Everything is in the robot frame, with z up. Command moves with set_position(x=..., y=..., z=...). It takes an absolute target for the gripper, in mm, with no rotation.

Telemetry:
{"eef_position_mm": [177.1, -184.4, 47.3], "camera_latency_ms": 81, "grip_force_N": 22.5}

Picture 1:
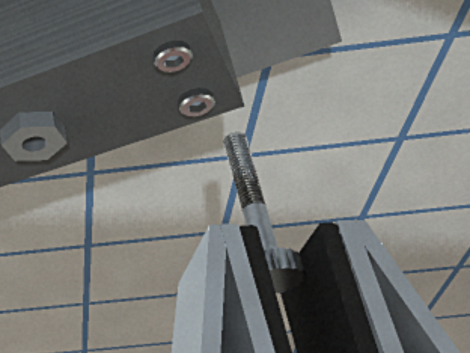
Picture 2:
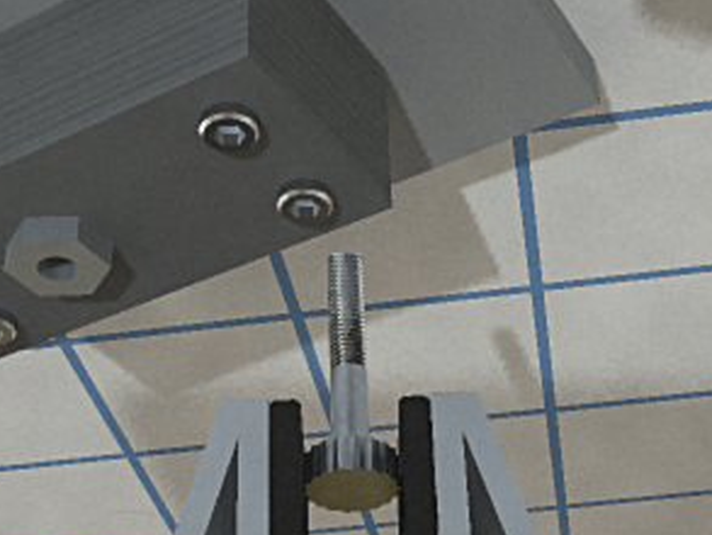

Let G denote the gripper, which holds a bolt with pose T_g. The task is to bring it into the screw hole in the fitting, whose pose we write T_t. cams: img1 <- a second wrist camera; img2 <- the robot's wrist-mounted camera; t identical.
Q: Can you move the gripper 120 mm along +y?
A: set_position(x=177.1, y=-64.4, z=47.3)

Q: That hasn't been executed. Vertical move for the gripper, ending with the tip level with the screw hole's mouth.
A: set_position(x=177.1, y=-184.4, z=42.1)
